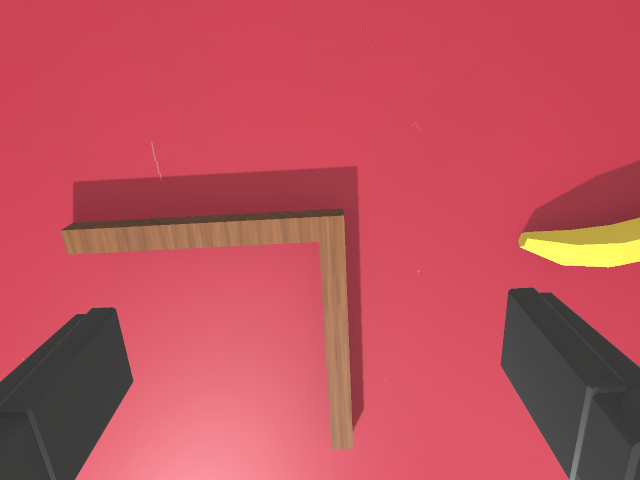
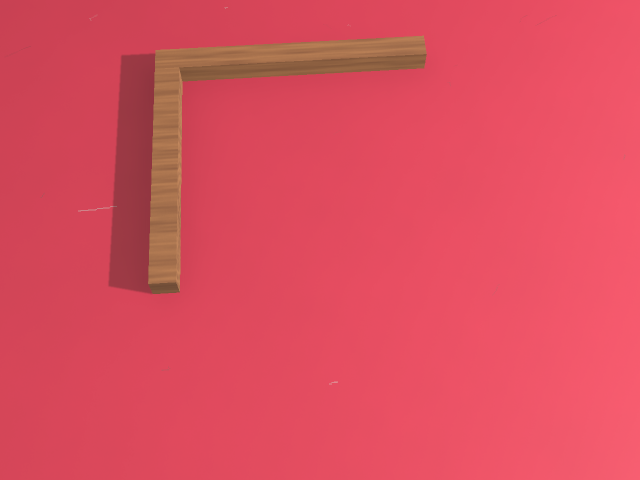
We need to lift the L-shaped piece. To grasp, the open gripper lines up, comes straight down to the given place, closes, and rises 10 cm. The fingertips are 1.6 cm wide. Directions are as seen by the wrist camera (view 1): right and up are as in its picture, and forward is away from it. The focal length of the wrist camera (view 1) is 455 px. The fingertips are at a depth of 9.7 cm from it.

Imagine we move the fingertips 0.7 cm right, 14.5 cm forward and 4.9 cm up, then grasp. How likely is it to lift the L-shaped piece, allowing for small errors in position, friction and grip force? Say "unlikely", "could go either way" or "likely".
unlikely
